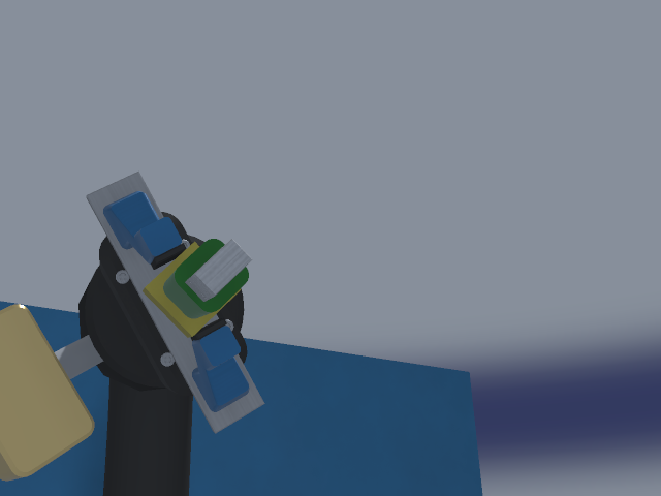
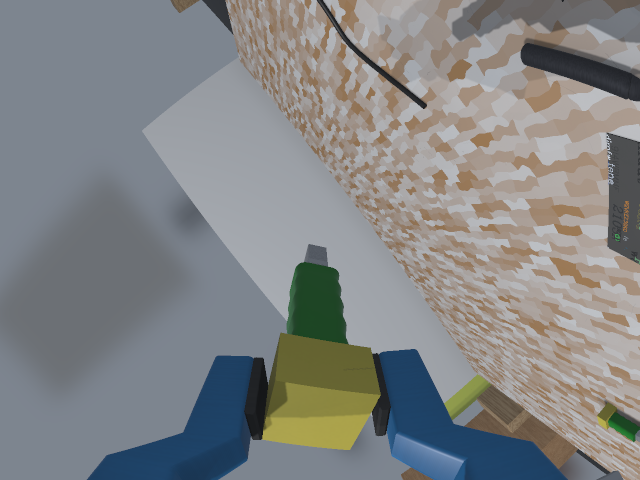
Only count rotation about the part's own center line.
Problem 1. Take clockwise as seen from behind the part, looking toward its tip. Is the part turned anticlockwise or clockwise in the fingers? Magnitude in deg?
Clockwise, 15°
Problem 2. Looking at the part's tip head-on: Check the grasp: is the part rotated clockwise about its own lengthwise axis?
No
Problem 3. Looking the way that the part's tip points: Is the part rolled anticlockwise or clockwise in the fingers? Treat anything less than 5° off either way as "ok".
Clockwise
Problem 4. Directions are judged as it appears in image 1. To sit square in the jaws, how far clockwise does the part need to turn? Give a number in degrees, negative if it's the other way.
15
